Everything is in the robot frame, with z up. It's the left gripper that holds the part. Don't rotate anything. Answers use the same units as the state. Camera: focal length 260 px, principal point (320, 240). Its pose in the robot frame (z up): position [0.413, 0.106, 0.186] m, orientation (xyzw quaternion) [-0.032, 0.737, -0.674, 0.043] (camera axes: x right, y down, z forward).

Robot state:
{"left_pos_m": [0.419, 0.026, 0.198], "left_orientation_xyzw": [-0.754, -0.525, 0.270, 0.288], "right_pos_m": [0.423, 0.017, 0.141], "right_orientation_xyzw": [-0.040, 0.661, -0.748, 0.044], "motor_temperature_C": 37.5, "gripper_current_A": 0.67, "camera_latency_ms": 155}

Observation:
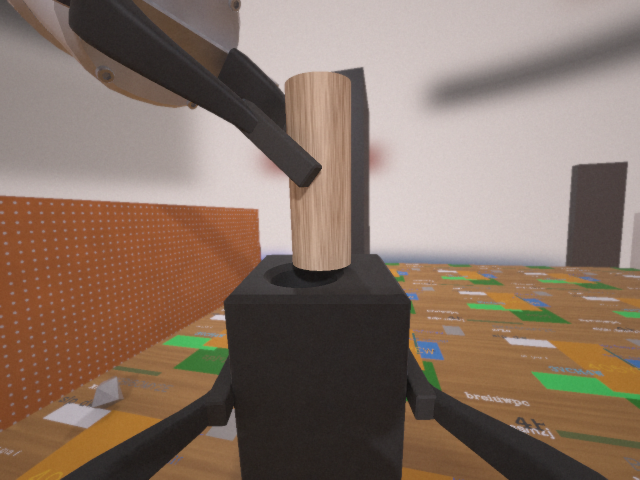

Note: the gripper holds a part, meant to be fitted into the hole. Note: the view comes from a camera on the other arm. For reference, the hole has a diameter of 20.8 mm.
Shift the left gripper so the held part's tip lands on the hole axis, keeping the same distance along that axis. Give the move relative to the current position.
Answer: [0.005, 0.006, -0.001]
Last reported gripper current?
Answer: 0.67 A
